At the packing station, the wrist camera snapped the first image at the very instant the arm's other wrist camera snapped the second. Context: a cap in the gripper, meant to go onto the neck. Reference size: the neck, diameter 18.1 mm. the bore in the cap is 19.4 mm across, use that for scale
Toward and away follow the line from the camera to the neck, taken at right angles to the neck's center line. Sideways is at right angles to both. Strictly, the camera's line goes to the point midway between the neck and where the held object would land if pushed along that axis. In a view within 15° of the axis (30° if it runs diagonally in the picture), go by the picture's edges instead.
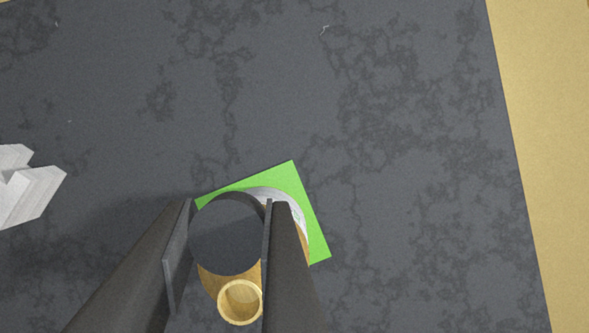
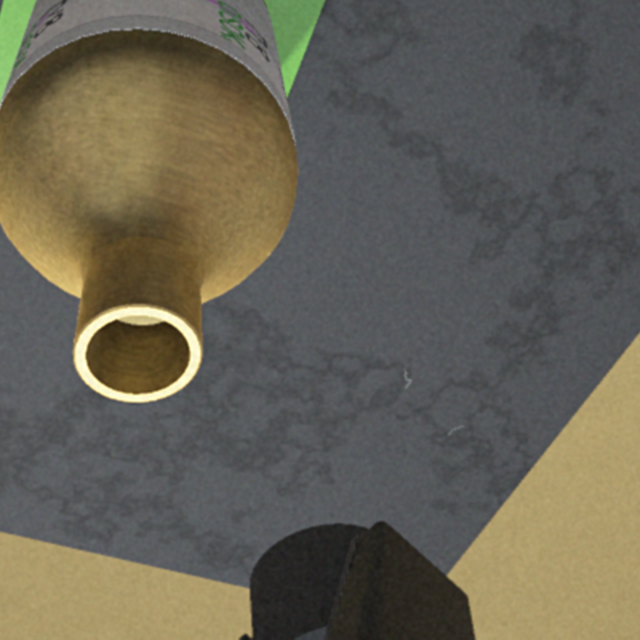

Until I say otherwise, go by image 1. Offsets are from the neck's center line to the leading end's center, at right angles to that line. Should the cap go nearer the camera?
No
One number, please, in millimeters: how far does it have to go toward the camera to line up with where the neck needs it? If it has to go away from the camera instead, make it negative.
-33.2 mm
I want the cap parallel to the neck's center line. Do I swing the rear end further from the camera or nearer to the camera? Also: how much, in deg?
0°
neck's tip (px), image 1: (240, 302)
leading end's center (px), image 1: (234, 224)
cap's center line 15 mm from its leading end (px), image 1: (228, 235)
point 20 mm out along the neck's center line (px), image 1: (233, 325)
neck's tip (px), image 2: (138, 355)
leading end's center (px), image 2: (325, 575)
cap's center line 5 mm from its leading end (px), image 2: (328, 602)
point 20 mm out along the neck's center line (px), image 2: (133, 446)
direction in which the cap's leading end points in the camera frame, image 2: [-0.26, -0.53, 0.81]
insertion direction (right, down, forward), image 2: [-0.26, -0.53, 0.81]
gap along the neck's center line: 24.3 mm
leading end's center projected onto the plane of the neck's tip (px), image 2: (309, 462)
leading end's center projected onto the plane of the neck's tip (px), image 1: (243, 210)
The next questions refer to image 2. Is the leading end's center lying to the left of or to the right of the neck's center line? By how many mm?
right, 25.0 mm
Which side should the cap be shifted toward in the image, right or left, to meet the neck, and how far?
Left, 25.0 mm
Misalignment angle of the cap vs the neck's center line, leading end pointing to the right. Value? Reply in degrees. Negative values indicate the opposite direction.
0
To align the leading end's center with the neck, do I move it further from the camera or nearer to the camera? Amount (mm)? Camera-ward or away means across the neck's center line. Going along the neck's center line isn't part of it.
nearer, 24.9 mm
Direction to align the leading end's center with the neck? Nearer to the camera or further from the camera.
nearer
